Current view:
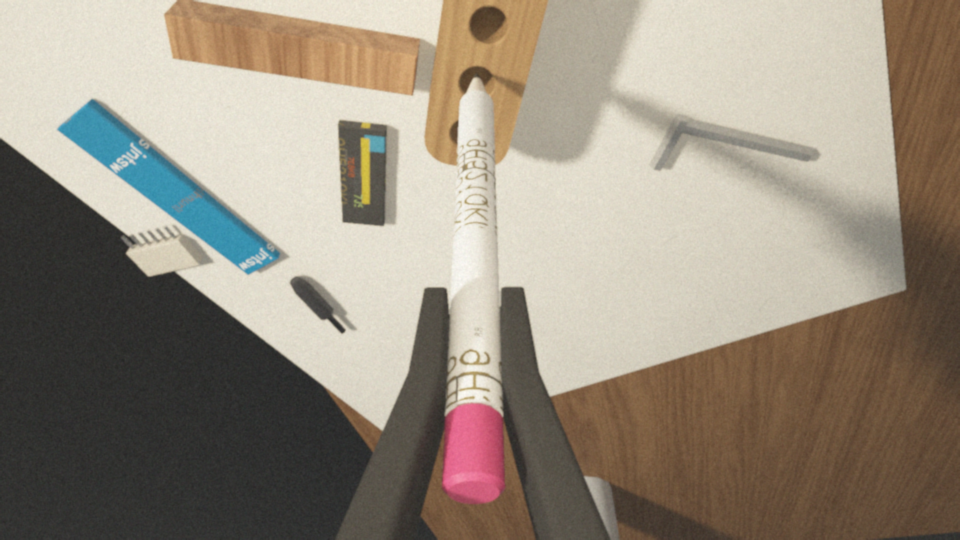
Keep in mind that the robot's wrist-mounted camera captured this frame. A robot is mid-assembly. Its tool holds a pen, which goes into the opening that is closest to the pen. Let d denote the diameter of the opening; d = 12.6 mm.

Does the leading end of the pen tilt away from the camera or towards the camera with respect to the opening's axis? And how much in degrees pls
0 deg
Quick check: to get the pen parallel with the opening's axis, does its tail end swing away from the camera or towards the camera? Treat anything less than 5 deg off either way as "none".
none
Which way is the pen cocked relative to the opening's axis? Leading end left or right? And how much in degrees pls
0 deg
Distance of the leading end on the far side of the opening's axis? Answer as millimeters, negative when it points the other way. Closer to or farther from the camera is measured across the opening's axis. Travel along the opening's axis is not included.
-6
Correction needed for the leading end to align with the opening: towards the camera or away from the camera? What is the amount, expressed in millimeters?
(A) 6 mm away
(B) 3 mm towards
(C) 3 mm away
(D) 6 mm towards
A
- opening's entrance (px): [477, 83]
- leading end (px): [476, 74]
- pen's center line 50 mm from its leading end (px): [476, 157]
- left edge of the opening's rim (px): [459, 83]
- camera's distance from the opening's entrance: 22.4 cm
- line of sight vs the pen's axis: 27 deg
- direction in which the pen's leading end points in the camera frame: [0.00, -0.71, 0.71]
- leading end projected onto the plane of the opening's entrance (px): [476, 68]
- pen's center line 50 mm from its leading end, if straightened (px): [476, 157]
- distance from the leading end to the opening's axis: 6 mm
